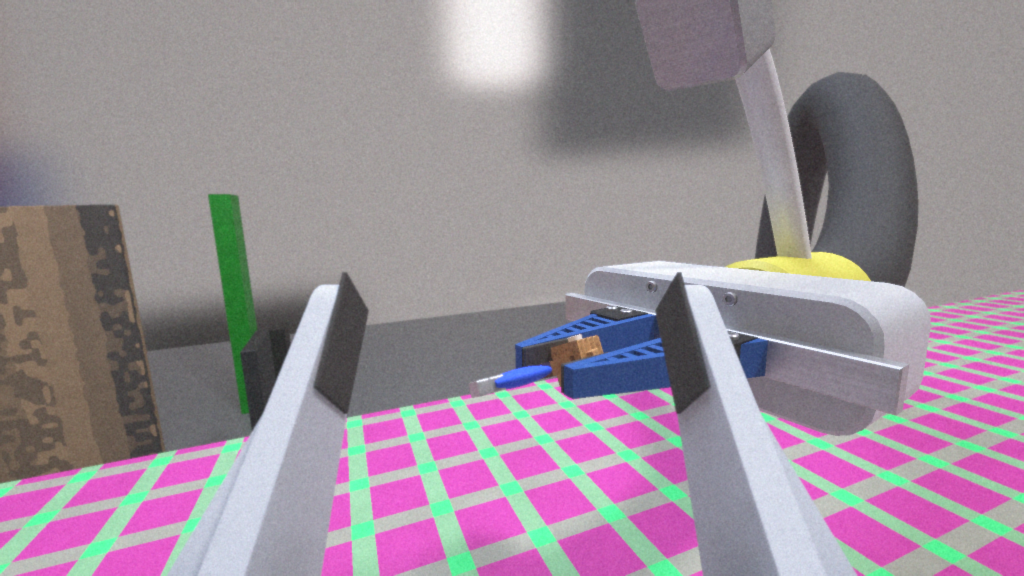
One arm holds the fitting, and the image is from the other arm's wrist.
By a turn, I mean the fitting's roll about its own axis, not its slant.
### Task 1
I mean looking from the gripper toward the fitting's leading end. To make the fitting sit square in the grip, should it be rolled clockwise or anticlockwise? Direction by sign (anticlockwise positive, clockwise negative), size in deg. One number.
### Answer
+25
